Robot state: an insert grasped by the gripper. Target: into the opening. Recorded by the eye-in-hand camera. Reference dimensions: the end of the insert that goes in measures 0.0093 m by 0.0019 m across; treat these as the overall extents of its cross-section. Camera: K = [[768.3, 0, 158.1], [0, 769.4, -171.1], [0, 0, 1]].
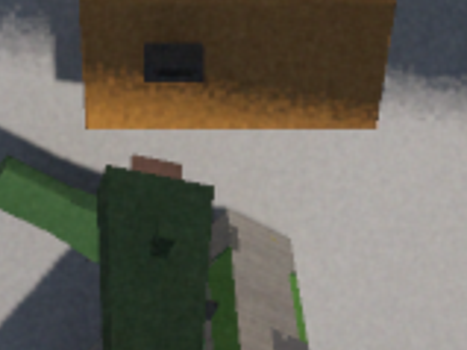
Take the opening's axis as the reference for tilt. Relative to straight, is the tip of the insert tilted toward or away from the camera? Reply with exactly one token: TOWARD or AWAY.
TOWARD
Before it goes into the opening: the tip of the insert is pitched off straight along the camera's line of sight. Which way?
Toward the lens
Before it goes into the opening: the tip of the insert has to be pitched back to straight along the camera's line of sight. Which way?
Away from the lens
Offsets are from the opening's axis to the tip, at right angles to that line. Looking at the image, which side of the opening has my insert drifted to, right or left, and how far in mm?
Left, 3.6 mm
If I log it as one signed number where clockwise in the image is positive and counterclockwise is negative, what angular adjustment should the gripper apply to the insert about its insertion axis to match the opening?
-15.7°
